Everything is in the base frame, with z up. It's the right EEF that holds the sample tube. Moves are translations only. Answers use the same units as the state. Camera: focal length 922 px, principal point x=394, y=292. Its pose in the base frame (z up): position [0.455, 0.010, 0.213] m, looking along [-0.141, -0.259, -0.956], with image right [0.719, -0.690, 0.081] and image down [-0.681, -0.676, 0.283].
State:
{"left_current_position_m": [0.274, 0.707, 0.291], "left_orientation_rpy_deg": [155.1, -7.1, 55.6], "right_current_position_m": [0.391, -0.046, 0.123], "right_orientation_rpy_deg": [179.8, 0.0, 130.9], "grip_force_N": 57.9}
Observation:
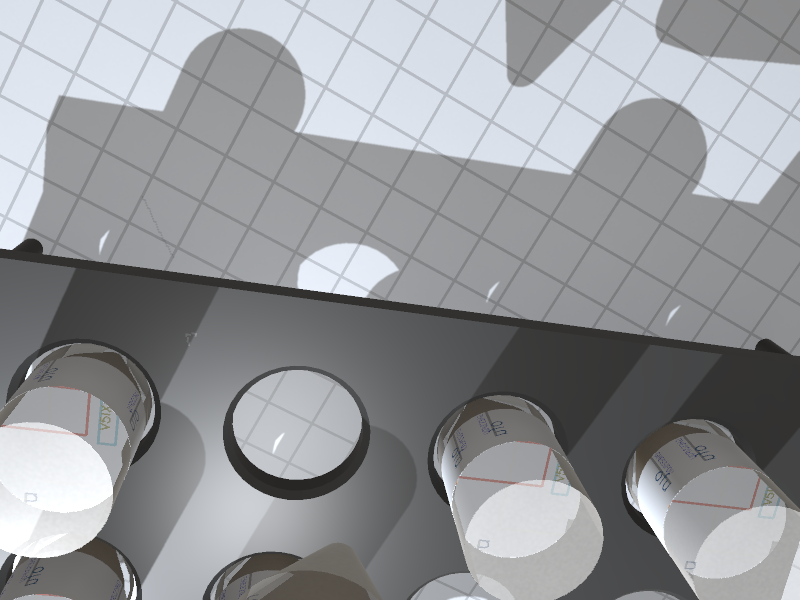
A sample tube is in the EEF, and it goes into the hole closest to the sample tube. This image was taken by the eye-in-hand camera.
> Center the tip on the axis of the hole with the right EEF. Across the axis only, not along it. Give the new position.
[0.386, -0.040, 0.123]
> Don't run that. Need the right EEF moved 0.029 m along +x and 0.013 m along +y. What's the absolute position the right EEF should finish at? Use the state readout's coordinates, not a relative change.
[0.420, -0.033, 0.123]
